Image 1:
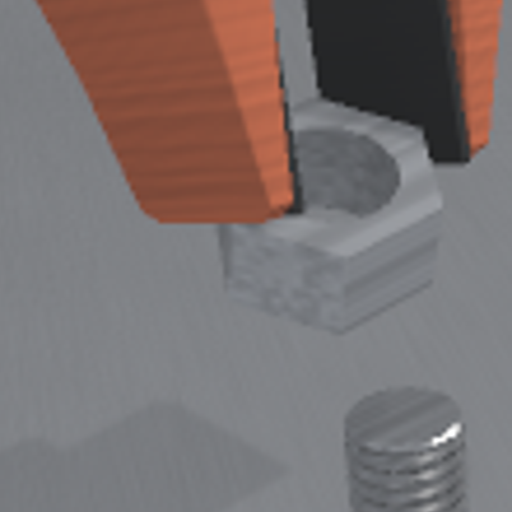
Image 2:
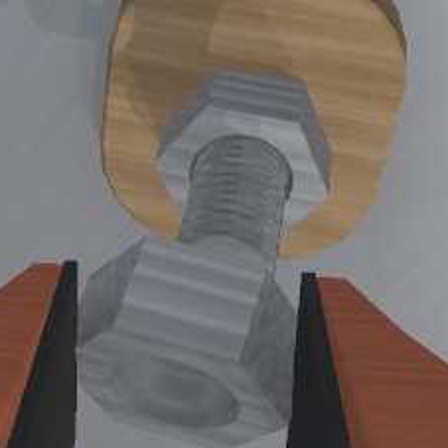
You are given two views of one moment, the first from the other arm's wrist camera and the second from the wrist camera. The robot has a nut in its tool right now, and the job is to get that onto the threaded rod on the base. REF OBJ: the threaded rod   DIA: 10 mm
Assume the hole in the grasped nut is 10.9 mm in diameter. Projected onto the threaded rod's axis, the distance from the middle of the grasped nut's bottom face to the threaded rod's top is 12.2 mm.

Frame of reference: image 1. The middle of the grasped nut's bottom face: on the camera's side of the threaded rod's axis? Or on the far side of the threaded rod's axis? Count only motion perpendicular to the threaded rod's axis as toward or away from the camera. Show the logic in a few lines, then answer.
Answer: Image 1: leading end at [322, 254], threaded rod at [403, 415]
Image 2: leading end at [200, 301], threaded rod at [221, 280]
Let g be the gap along the axis, d the offset away from image 1's camera, and s the offset to the right in image 1
s ≈ -5.6 mm
In image 1 it looks 13.1 mm out along the axis: 0.86 g + 0.51 d + 0.01 s = 13.1
In image 2 it looks 2.0 mm out along the axis: 0.64 g - 0.61 d + 0.47 s = 2.0
Solving: g = 12.2 mm, d = 5.2 mm
Final answer: far side

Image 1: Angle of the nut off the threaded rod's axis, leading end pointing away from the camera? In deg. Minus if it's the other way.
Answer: 18

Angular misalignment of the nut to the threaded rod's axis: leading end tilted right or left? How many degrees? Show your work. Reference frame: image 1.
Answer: Leading end at [322, 254]
10 mm back along its center line: [330, 158]
If it were straight, that would be at [314, 137]
The difference has a component of 15.4 px right
At about 13.17 px/mm, that's 15.4 / 13.17 = 1.2 mm
Its tail end leans asin(1.2 / 10) = 7° that way, so its leading end points left
Final answer: 7° left
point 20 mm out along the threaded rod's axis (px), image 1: [391, 185]
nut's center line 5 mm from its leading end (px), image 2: [183, 354]
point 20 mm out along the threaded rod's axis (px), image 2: [189, 439]
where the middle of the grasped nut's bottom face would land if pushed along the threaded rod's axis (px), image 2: [219, 213]
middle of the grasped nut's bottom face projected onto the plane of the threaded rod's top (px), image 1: [332, 388]

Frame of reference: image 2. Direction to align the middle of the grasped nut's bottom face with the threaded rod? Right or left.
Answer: right

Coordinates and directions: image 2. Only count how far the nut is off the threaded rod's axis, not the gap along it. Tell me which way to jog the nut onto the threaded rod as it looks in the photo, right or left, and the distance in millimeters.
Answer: Right, 1.3 millimeters
